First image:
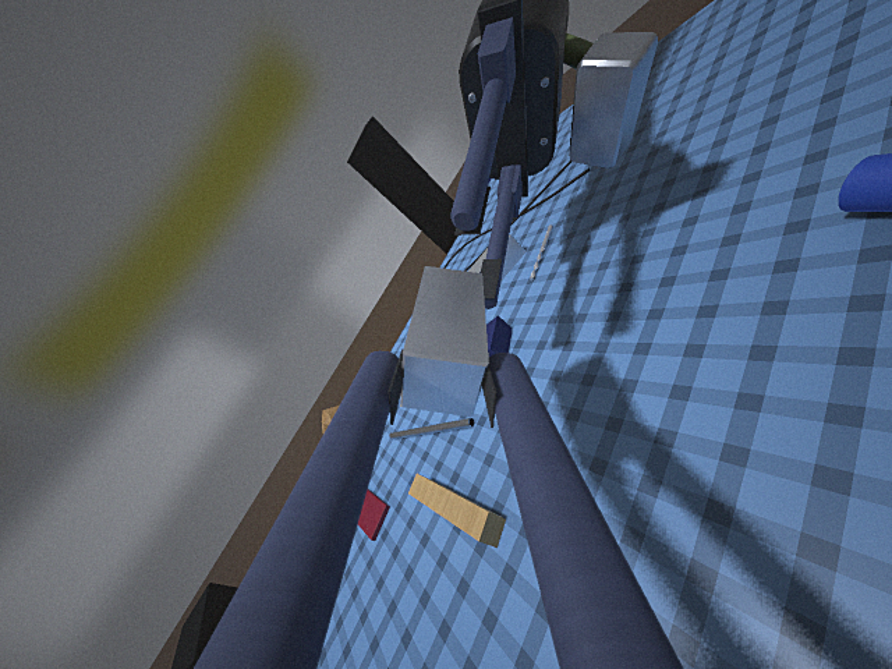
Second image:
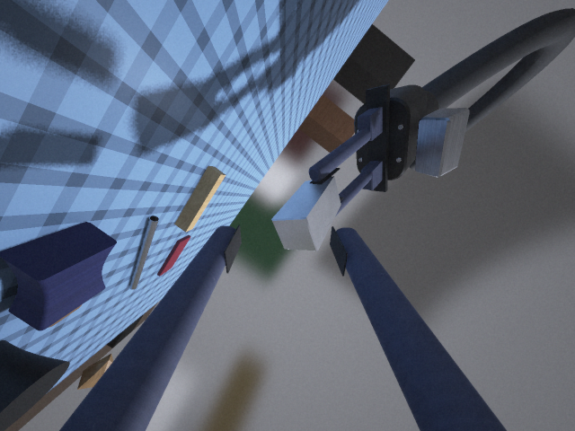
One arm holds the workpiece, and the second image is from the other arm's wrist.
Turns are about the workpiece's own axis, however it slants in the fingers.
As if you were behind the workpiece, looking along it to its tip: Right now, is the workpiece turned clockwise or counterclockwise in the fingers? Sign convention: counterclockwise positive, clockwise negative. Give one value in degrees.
-6
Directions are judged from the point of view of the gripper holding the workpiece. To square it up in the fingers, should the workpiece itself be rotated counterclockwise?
Yes
